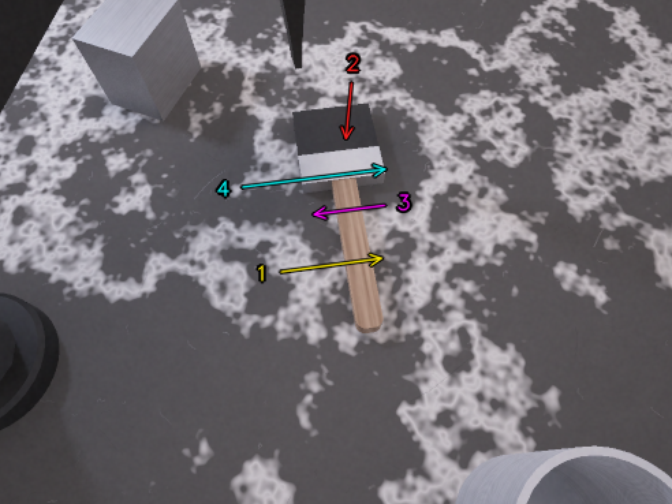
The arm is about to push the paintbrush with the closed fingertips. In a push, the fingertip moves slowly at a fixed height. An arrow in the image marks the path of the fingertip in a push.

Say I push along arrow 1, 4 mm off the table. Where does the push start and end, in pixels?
From [281, 271] to [381, 258]

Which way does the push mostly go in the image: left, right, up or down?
right

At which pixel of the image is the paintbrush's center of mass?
[343, 181]

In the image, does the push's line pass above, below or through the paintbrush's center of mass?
Below it

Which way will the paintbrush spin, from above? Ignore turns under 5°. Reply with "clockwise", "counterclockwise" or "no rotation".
counterclockwise
